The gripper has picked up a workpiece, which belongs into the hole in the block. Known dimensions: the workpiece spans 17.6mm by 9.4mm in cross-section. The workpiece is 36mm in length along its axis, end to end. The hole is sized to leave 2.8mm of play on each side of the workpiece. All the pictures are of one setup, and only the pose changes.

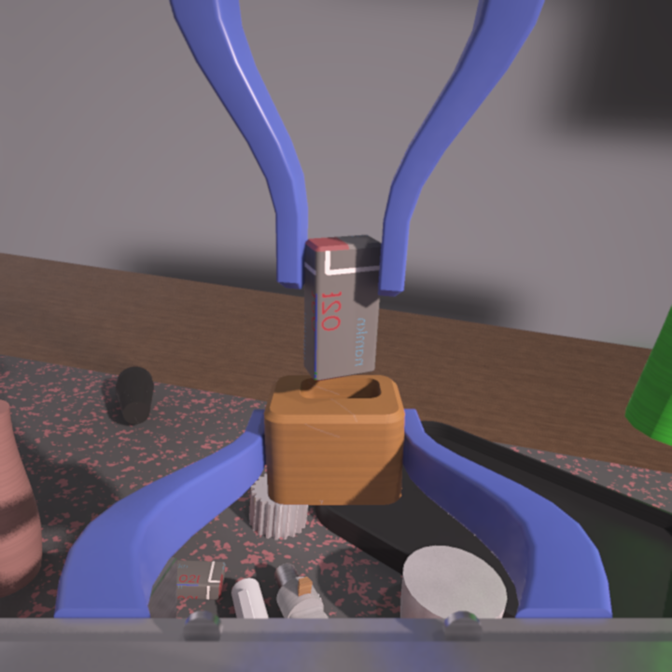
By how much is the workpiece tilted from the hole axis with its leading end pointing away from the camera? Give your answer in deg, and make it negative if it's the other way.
+7
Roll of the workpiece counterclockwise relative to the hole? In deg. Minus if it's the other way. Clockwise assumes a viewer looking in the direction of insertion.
+22
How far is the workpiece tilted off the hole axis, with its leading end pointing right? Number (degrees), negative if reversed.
-2
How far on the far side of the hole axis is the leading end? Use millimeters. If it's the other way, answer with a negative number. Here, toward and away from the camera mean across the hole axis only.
-7
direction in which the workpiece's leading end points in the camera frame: [-0.03, 0.91, 0.42]

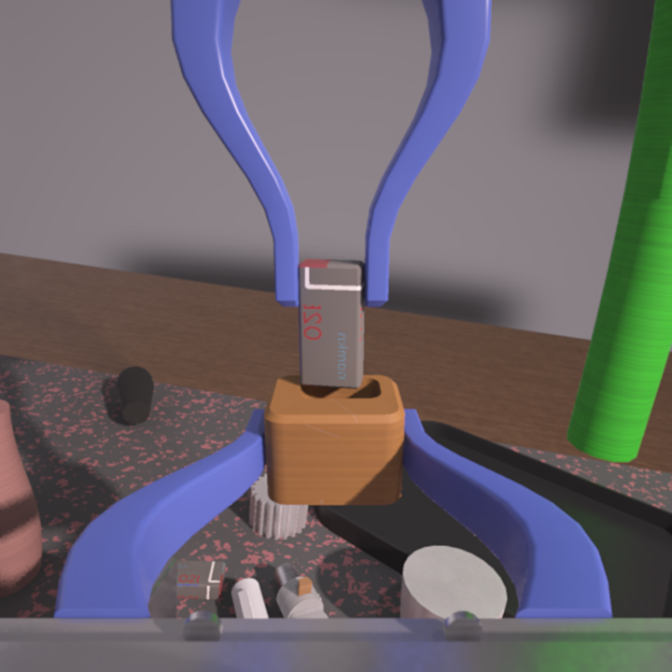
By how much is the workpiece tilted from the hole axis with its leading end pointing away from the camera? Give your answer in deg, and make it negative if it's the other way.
0
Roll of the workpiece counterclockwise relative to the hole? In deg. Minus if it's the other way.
-9
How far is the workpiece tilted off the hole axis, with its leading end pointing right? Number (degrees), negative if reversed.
0
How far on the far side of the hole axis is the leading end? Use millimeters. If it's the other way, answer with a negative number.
+4
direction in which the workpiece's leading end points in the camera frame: [0.00, 0.95, 0.30]

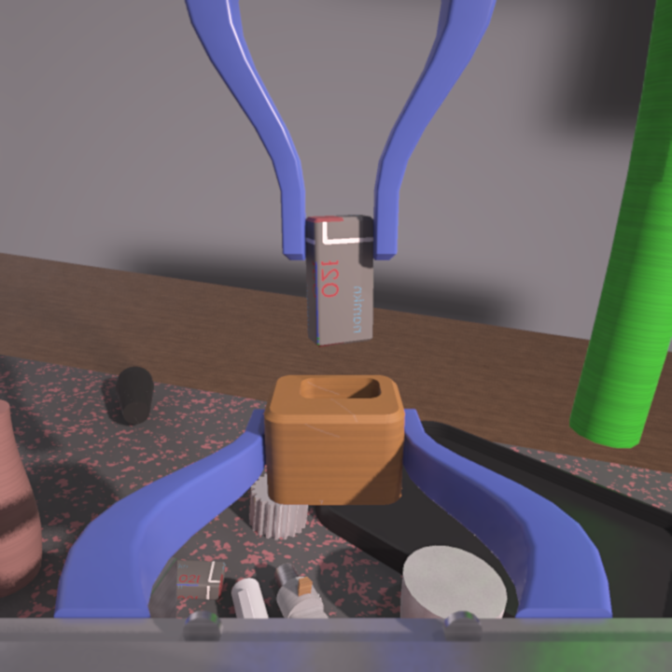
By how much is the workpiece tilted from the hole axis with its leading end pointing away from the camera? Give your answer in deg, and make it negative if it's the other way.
0
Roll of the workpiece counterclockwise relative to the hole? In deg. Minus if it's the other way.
+21
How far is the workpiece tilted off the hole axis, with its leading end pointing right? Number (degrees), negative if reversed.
+1
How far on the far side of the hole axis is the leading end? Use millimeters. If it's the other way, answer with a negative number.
+7
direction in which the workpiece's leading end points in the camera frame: [0.01, 0.95, 0.30]

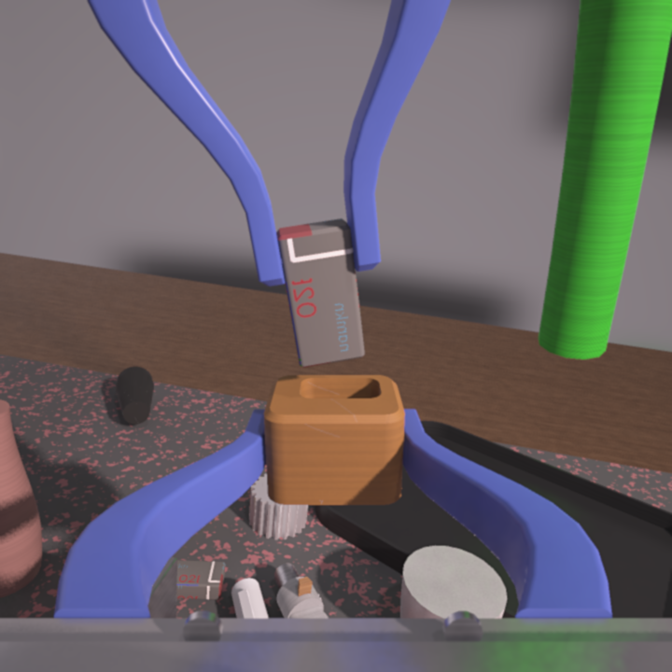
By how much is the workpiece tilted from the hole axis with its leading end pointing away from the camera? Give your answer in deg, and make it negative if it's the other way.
+8
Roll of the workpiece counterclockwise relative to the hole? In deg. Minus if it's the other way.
+7
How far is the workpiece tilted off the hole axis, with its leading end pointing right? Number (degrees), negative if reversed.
+7
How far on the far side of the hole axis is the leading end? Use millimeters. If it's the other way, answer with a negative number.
-6
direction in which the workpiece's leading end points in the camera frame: [0.12, 0.89, 0.43]

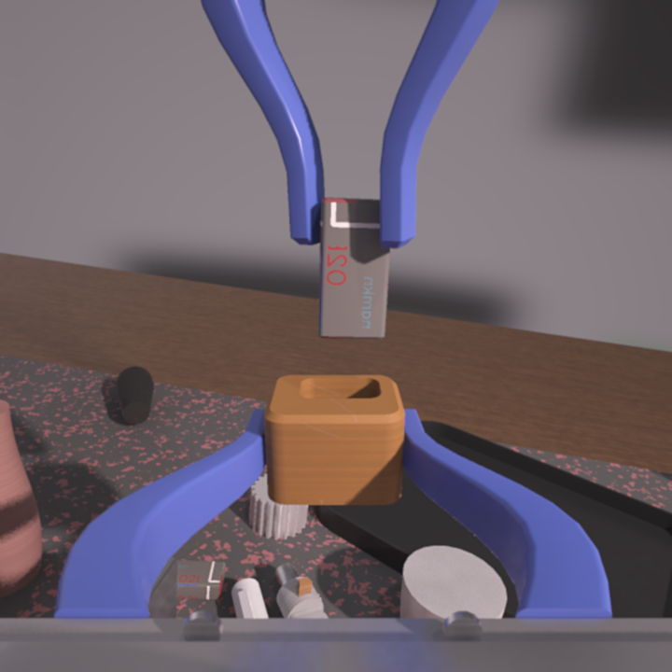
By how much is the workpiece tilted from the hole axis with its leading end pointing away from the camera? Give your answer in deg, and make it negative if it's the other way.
-1
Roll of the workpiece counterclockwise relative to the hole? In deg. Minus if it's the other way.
+3
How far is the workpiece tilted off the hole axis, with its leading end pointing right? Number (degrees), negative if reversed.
-2
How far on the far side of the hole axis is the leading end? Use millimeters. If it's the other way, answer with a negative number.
-4
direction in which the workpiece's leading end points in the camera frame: [-0.04, 0.96, 0.29]

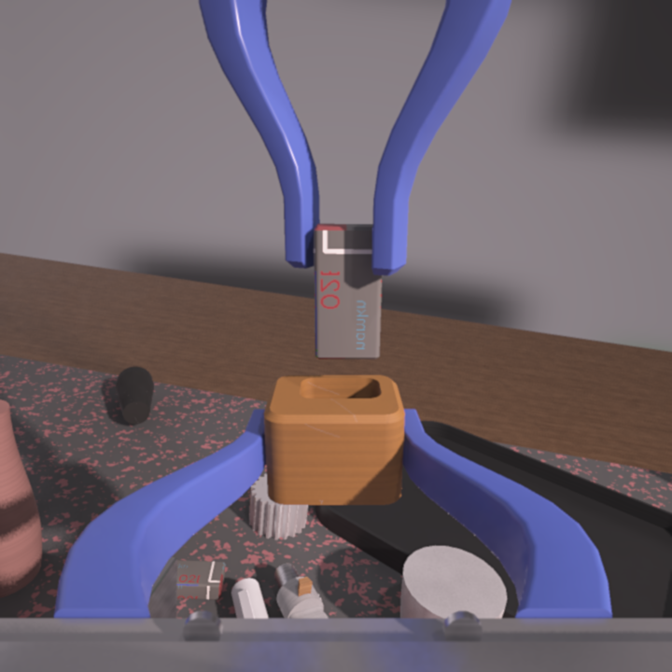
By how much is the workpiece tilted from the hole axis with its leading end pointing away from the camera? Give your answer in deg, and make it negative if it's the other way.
0
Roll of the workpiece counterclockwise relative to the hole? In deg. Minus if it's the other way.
0
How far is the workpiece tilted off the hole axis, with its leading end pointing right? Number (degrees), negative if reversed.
0
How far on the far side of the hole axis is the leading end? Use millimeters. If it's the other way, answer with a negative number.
-1
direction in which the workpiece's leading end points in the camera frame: [0.00, 0.95, 0.30]

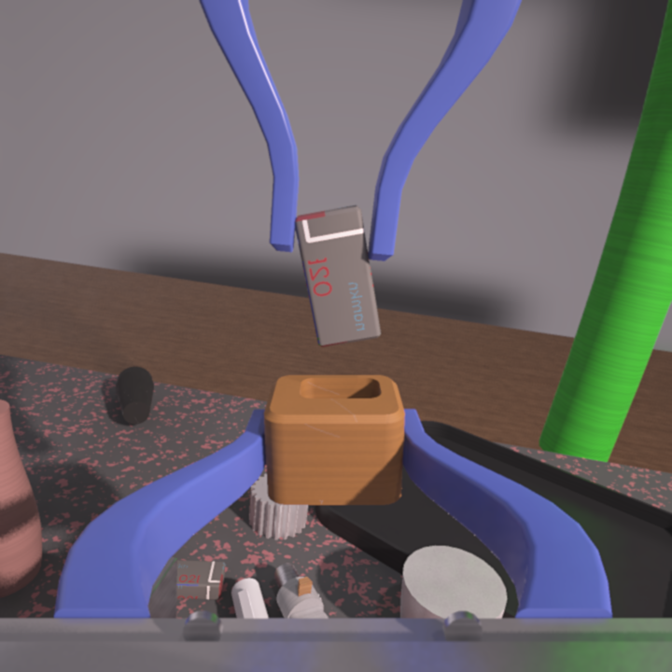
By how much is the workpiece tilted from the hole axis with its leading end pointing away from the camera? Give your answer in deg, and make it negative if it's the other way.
0
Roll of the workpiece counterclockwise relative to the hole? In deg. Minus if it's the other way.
+1
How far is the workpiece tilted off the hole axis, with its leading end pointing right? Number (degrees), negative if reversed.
+10
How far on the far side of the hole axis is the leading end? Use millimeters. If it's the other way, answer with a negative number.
+2
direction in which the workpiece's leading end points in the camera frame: [0.17, 0.94, 0.30]
